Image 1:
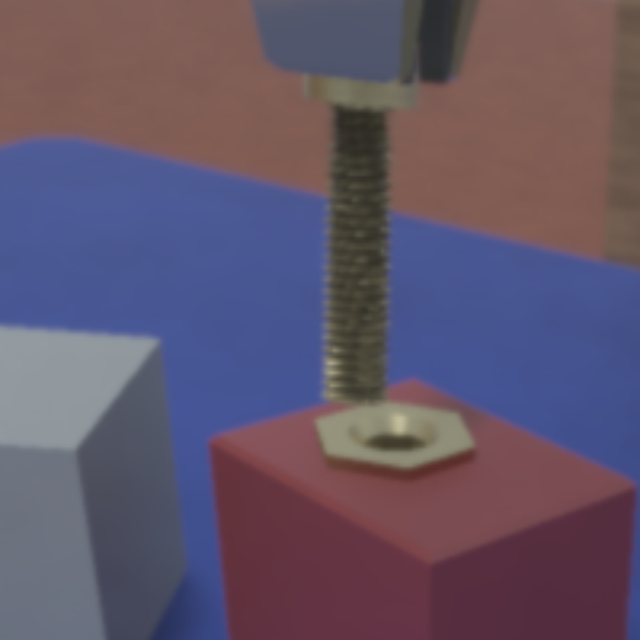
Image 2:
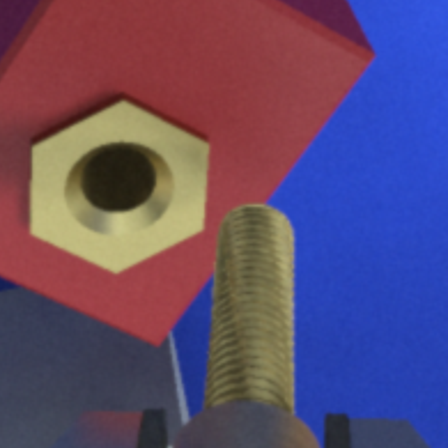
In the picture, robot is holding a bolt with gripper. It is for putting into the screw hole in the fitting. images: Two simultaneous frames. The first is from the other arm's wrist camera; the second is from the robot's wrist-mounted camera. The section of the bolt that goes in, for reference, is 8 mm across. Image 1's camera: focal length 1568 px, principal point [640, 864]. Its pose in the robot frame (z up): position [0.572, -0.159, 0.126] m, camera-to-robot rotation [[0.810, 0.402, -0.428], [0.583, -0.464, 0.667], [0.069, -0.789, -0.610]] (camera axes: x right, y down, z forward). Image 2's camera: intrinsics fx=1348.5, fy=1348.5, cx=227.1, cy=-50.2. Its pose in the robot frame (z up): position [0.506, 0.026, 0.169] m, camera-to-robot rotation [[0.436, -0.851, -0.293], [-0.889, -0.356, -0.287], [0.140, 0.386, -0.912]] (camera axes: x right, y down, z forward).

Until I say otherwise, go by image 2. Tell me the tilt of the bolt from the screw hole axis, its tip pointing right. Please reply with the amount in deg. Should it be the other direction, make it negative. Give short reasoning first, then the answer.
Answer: Tip at [255, 233]
20 mm back along its center line: [250, 361]
If it were straight, that would be at [290, 360]
The difference has a component of 39.6 px left
At about 11.06 px/mm, that's 39.6 / 11.06 = 3.6 mm
Its back end leans asin(3.6 / 20) = 10° that way, so its tip points right
Final answer: 10
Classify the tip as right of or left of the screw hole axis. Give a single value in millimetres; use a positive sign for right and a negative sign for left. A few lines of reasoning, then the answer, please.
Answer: Tip at [255, 233], screw hole at [119, 189]
Gap along the axis ≈ 9.4 mm
Pushed straight in, it lands at [242, 183]
Its miss has a component of 121.2 px right
Scale that way ≈ 9.14 px/mm
Offset = 121.2 / 9.14 = 13.3 mm
Final answer: 13.3
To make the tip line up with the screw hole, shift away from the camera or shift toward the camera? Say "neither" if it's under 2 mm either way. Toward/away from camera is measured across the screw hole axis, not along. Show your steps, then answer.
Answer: Image 2: tip at [255, 233], screw hole at [119, 189]
Image 1: tip at [355, 399], screw hole at [394, 432]
Let g be the gap along the axis, d the offset away from image 2's camera, and s the offset to the right in image 2
s ≈ 13.3 mm
In image 2 it looks 6.4 mm out along the axis: 0.54 g + 0.84 d - 0.07 s = 6.4
In image 1 it looks 3.8 mm out along the axis: 0.92 g + 0.06 d - 0.38 s = 3.8
Solving: g = 9.5 mm, d = 2.7 mm
Final answer: toward
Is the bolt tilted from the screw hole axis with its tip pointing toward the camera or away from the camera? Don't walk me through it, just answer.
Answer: away
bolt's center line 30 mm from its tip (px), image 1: [360, 124]
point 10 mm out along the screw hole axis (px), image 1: [392, 357]
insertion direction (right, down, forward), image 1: [-0.07, 0.79, 0.61]
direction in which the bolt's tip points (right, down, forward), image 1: [-0.10, 0.88, 0.46]
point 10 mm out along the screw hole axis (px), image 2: [126, 243]
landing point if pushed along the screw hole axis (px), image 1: [358, 473]
